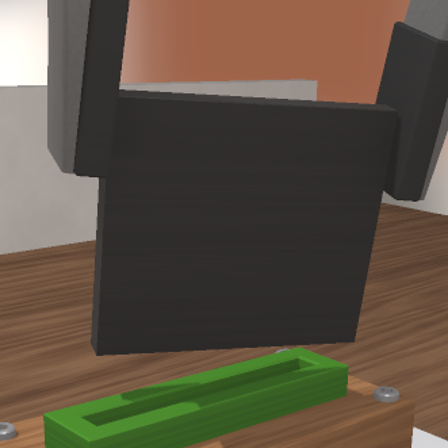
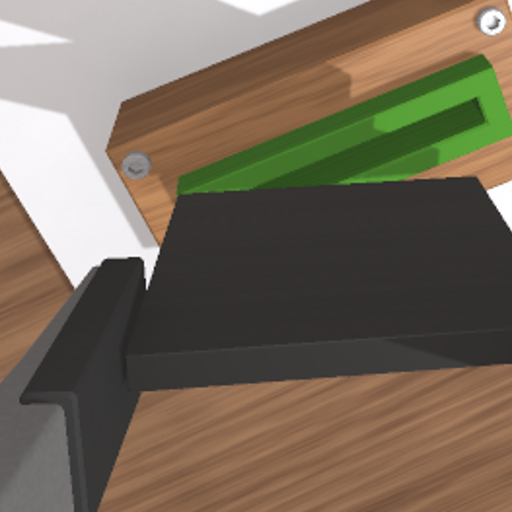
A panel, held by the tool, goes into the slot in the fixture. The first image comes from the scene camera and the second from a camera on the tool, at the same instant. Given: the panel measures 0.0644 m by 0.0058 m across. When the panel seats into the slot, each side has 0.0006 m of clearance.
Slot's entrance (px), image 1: (208, 386)
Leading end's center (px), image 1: (228, 343)
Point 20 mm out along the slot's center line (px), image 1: (209, 305)
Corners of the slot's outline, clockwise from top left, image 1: (80, 414), (298, 356), (317, 363), (97, 424)
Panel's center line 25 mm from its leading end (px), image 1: (240, 244)
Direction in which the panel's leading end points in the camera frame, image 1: [-0.14, 0.87, 0.47]
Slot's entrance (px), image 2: (348, 165)
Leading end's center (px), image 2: (329, 197)
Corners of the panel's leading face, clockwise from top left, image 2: (178, 193), (476, 175), (476, 200), (180, 219)
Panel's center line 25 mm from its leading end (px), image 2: (337, 252)
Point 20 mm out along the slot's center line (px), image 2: (361, 214)
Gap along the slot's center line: 9.7 mm
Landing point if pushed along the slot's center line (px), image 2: (324, 173)
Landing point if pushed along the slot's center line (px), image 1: (227, 382)
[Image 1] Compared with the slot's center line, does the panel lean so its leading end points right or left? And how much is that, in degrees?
5.3° left
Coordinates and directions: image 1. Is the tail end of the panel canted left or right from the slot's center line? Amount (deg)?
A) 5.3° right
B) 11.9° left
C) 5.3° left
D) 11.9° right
A
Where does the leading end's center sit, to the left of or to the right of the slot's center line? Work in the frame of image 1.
Right
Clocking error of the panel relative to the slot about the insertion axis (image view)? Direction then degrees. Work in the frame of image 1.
CW 19.9 deg
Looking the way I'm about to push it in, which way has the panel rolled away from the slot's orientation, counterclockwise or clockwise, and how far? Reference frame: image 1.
Clockwise, 19.9°.
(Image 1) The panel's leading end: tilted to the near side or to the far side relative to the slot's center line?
Far side
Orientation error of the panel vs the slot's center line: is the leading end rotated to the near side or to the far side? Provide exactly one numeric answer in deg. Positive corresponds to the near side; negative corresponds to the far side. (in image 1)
-7.4
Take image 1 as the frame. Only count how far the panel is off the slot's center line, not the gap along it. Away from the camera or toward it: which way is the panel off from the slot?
away
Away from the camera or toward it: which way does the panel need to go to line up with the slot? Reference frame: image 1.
toward
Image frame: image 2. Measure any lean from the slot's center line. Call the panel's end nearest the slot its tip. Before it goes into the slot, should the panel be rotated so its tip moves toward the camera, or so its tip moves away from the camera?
It should be rotated so its tip moves toward the camera.
